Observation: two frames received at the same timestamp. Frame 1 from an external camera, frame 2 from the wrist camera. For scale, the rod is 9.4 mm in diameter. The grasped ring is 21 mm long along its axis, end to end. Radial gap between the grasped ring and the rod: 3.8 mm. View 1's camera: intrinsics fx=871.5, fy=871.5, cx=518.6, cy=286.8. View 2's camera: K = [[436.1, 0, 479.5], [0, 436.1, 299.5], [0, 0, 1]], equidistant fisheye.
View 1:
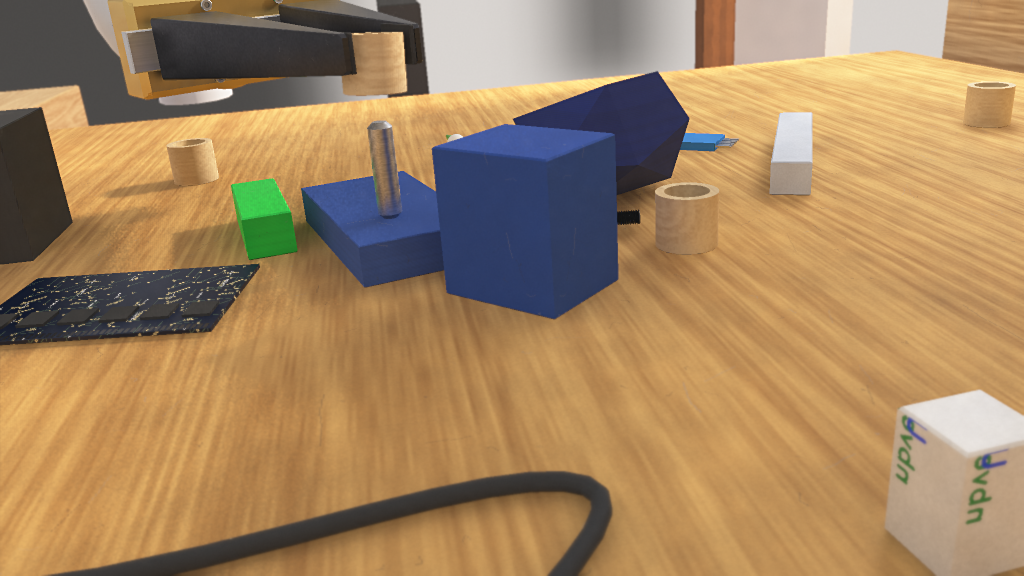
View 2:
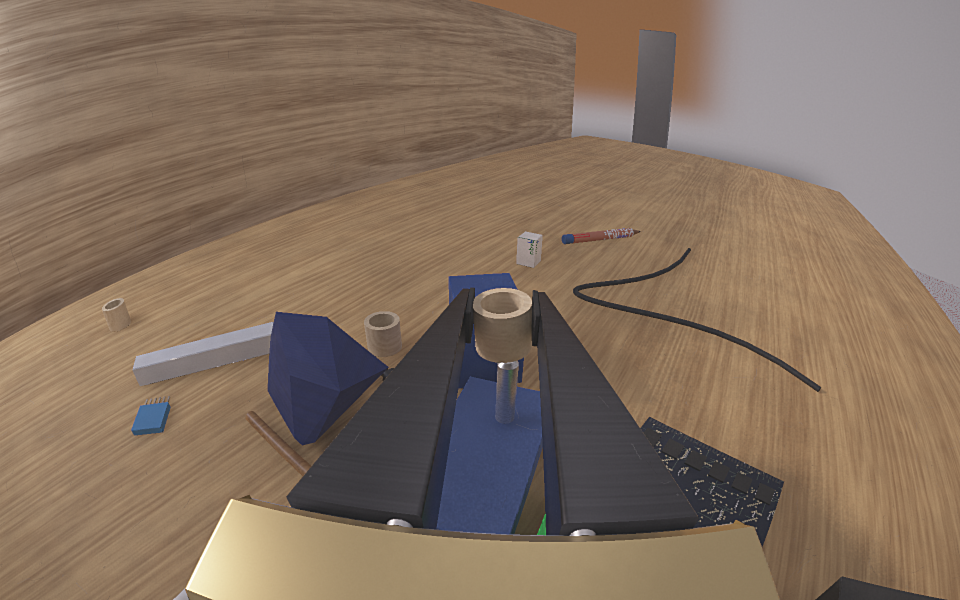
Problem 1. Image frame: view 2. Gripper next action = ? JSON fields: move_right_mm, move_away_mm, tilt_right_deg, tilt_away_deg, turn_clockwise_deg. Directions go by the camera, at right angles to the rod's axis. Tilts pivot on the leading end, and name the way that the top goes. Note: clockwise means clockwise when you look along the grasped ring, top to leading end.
{"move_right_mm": 2.3, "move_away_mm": 4.1, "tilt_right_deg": 4, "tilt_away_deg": 2, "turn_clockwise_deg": 0}
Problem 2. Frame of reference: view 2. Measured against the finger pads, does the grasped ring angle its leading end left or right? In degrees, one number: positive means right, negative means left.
4
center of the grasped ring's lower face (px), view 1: (375,92)
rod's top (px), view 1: (378,121)
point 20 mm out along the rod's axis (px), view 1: (372,66)
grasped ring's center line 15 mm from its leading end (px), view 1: (372,50)
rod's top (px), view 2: (508,359)
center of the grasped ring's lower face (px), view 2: (503,346)
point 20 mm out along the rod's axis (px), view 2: (510,321)
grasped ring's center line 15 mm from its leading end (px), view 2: (502,315)
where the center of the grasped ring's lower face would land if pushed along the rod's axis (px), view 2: (502,365)
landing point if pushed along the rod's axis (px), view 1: (378,119)
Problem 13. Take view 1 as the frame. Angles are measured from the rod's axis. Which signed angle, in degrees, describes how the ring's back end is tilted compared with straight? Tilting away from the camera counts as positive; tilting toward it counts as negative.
+4°
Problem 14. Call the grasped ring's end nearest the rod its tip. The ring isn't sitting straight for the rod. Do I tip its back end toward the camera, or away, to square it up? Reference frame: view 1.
Toward
